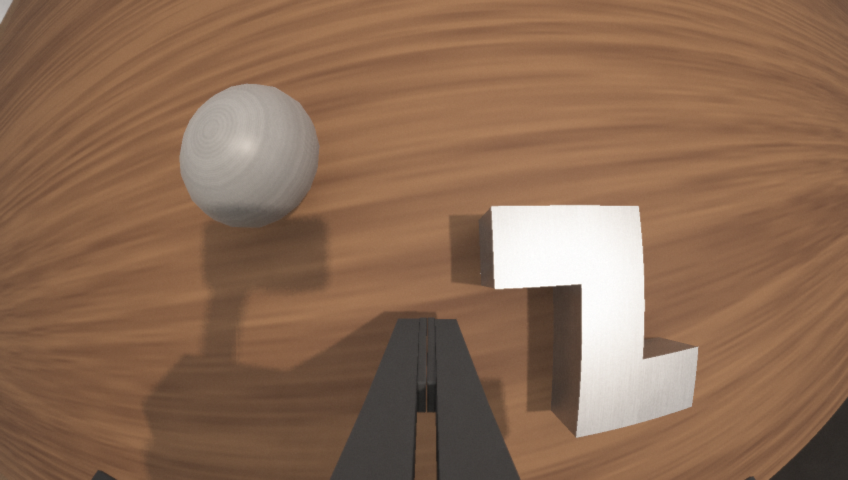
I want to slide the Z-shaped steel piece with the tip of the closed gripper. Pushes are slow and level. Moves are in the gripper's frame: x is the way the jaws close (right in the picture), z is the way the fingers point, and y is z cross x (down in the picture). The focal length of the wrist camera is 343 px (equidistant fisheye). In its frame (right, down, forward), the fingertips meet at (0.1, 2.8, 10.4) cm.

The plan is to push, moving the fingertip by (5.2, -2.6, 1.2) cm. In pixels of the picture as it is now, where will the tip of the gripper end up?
(583, 240)

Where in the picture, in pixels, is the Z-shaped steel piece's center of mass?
(596, 319)

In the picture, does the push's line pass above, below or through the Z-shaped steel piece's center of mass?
Above it

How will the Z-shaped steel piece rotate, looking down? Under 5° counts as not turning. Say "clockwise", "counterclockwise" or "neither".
clockwise
